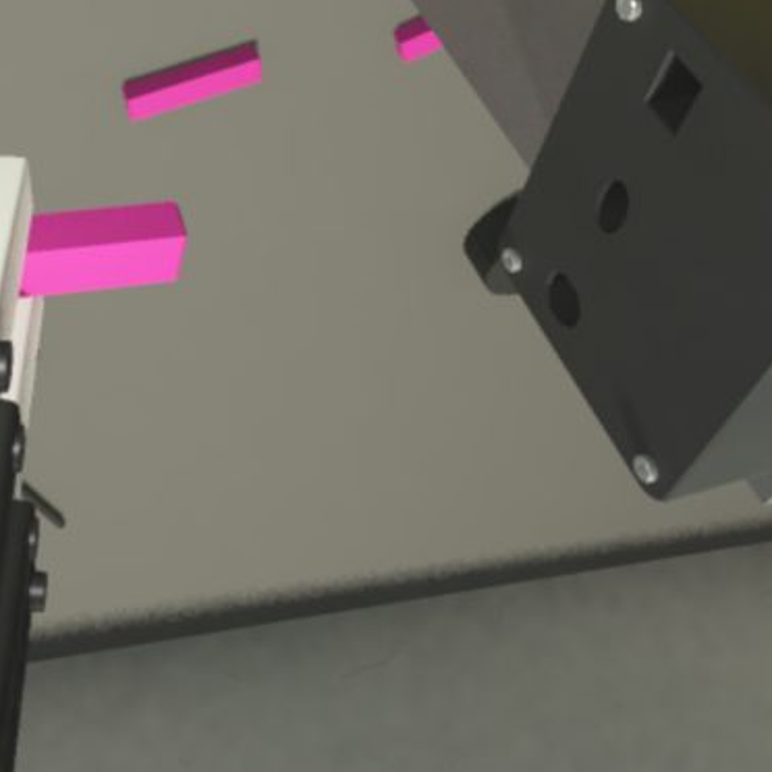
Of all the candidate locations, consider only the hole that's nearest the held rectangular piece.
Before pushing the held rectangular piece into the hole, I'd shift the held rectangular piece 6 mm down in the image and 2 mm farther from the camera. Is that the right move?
No. That move goes the wrong way. Swing the held rectangular piece's back end 5° down in the image, pivoting on its tip. Shift the held rectangular piece 6 mm up in the image and 2 mm farther from the camera. Then push it straight in.
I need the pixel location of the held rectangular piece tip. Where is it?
[179, 240]
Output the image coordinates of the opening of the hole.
[672, 94]
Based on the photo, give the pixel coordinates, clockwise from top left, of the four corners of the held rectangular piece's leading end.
[178, 206], [187, 235], [179, 273], [170, 245]
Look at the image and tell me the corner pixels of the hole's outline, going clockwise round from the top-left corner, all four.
[671, 52], [700, 85], [672, 135], [645, 102]
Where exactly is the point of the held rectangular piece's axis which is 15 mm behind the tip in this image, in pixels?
[60, 253]
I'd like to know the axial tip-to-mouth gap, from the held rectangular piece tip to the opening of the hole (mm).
76 mm
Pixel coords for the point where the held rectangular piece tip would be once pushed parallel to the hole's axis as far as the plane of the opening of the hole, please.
[692, 133]
